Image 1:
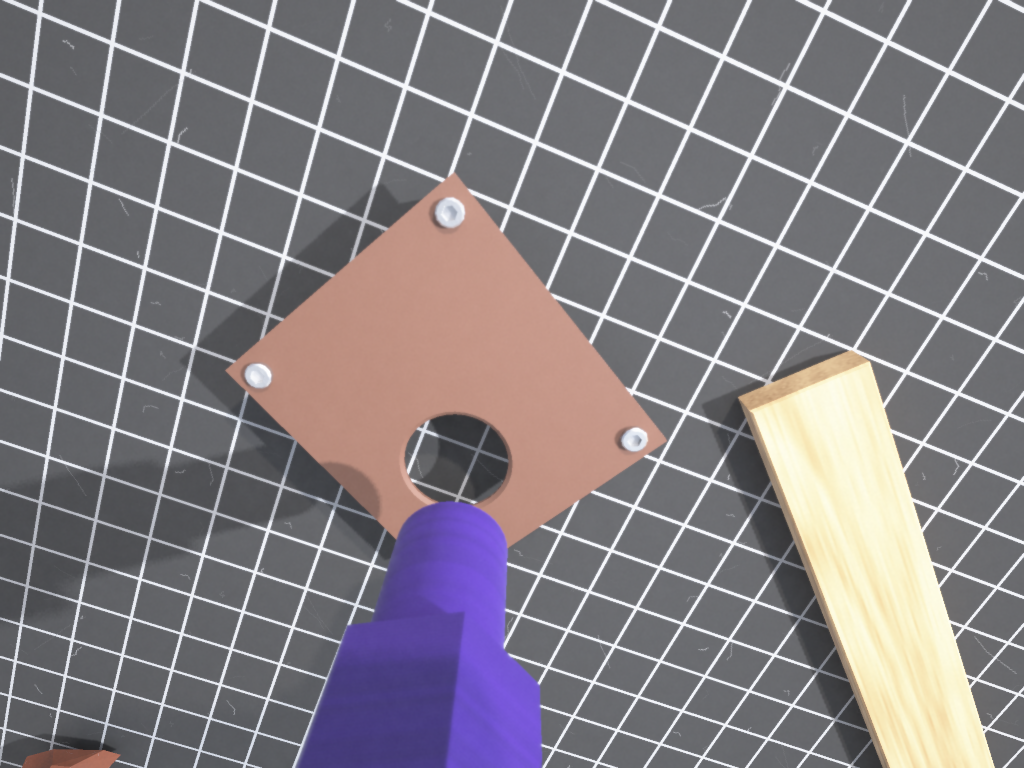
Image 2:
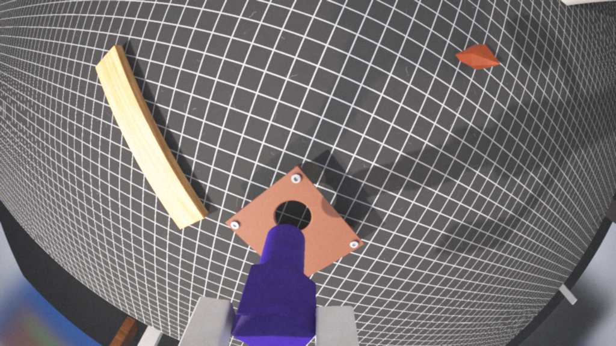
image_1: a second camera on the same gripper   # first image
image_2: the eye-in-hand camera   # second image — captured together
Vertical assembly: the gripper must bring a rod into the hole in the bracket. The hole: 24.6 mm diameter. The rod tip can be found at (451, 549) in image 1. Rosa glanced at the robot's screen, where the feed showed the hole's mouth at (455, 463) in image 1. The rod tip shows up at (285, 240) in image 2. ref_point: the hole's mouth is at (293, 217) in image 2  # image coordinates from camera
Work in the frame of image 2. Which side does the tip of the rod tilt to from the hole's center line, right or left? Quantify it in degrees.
0.0°
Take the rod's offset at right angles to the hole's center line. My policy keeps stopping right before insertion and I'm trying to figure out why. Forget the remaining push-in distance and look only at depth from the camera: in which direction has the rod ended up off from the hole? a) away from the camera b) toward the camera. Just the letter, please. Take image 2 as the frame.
b
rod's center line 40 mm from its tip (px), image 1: (421, 726)
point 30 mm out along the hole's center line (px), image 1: (440, 537)
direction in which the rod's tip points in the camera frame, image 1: [0.02, -0.36, 0.93]
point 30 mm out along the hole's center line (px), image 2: (289, 244)
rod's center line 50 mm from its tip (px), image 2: (274, 313)
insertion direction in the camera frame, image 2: [0.01, -0.35, 0.94]
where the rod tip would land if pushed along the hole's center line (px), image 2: (289, 213)
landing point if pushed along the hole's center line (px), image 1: (464, 474)
